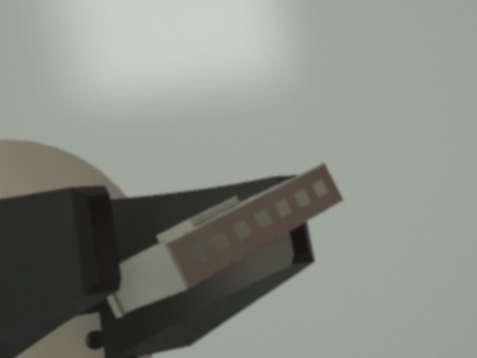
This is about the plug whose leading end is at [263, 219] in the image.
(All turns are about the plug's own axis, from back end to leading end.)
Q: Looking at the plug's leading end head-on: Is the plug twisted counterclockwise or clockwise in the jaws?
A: counterclockwise

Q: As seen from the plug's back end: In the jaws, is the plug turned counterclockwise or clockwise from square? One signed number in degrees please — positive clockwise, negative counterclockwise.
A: 18

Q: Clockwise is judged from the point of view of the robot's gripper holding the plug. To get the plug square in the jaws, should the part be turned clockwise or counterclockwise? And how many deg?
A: 18 degrees counterclockwise

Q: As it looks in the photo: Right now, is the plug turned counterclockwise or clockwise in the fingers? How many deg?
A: 18 degrees counterclockwise
